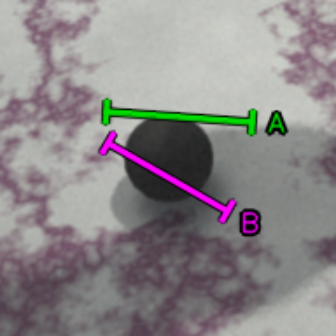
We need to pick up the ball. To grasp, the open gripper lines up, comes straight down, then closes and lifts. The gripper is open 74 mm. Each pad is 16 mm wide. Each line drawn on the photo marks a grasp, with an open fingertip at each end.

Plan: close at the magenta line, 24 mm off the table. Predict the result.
It's held firmly, and lifts cleanly.
